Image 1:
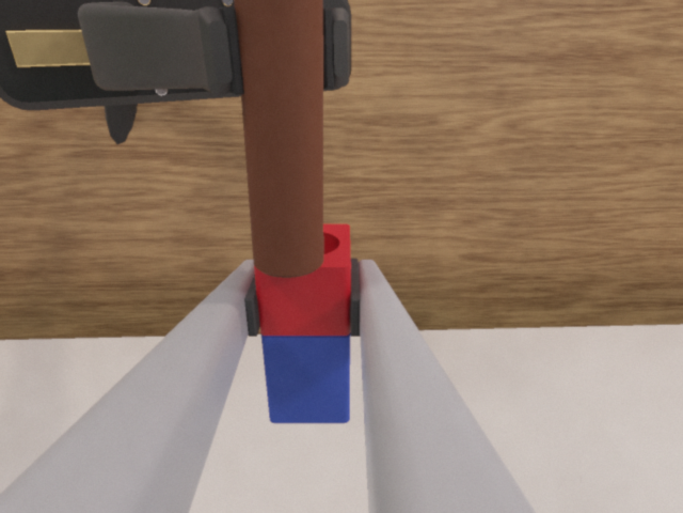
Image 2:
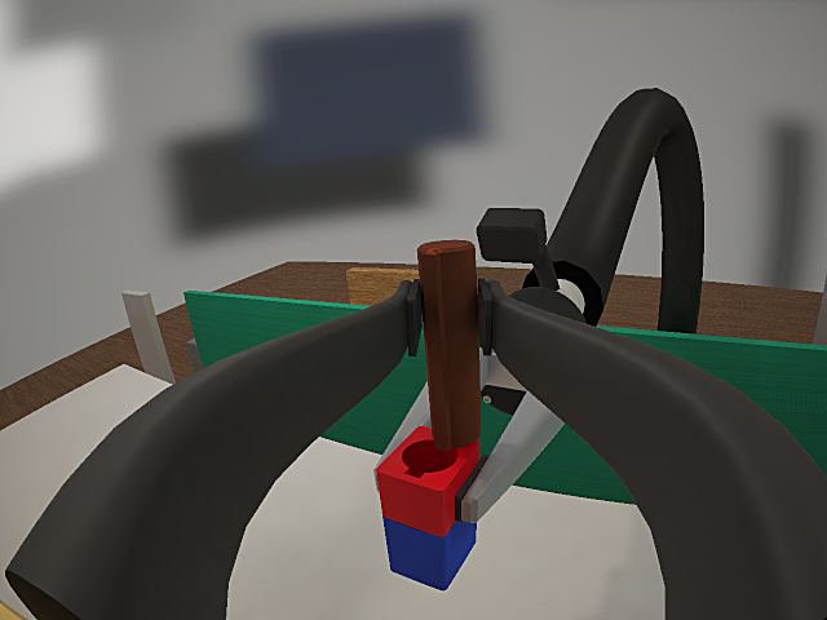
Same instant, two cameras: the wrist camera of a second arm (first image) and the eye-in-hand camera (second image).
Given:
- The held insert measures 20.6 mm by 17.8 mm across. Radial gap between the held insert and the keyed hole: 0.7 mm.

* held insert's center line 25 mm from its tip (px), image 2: x=453, y=373
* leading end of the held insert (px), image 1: x=289, y=264
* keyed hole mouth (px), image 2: x=429, y=455
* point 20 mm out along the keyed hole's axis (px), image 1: x=303, y=173
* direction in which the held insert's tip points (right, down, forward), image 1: [-0.02, 0.91, 0.41]
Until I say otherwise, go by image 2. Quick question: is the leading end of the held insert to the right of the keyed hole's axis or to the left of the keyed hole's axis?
right
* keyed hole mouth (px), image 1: x=306, y=243
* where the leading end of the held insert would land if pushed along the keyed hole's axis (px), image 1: x=289, y=265
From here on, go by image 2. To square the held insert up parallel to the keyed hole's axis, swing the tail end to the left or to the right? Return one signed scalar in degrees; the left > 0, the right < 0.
-2
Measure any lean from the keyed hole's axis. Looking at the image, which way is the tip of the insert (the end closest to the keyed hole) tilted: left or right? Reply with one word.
right
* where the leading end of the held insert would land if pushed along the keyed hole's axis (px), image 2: x=456, y=435
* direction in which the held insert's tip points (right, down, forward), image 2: [0.08, 0.95, 0.30]
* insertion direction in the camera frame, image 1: [0.00, 0.90, 0.43]
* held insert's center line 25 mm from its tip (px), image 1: x=285, y=166
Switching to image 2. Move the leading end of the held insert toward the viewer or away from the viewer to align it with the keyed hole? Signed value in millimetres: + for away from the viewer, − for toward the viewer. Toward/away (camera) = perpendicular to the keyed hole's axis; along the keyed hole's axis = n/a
-12
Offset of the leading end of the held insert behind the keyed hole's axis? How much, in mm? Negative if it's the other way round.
12
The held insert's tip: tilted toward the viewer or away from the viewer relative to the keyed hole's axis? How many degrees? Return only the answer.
1° away
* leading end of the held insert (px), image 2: x=456, y=434
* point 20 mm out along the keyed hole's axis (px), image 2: x=427, y=405
